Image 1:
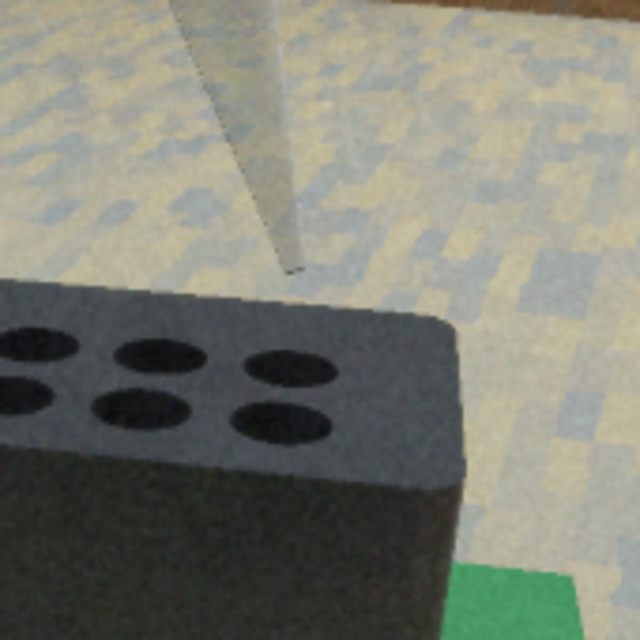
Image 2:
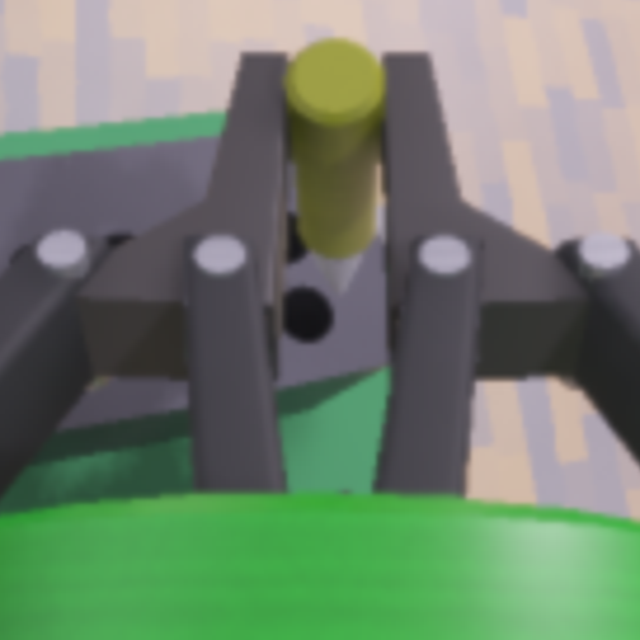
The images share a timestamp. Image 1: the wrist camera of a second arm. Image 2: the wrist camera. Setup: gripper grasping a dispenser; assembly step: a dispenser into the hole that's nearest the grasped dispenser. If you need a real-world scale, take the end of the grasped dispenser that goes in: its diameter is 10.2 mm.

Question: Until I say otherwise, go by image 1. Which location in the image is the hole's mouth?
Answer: [281, 422]
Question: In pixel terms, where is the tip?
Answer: [295, 271]
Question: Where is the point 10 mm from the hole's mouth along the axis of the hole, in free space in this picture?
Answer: [289, 332]
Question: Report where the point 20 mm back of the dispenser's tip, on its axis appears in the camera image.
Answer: [242, 70]
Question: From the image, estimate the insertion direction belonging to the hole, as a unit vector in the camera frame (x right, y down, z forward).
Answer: [-0.01, 0.89, 0.45]
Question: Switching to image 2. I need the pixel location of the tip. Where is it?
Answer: [339, 288]
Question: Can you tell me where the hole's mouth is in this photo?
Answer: [305, 314]
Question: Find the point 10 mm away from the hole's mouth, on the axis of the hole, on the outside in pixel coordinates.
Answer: [325, 299]
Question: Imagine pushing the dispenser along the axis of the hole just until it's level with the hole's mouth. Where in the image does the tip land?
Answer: [305, 314]
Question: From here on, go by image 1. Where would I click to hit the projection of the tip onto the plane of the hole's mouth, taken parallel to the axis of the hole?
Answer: [281, 422]
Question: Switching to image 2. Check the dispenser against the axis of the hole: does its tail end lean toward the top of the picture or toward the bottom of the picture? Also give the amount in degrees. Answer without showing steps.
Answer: Up, 1°
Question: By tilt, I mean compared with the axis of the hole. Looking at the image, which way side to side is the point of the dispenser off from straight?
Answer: Right
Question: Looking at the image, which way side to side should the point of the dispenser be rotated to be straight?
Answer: Left
